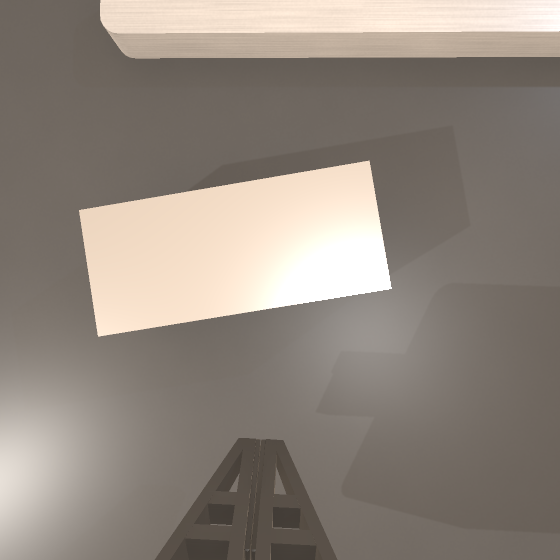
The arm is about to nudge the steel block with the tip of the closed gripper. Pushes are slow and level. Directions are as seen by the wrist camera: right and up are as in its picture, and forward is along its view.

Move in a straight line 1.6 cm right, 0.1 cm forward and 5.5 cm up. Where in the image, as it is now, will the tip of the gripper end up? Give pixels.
(323, 225)

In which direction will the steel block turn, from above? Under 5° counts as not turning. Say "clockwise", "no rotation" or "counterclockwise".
counterclockwise
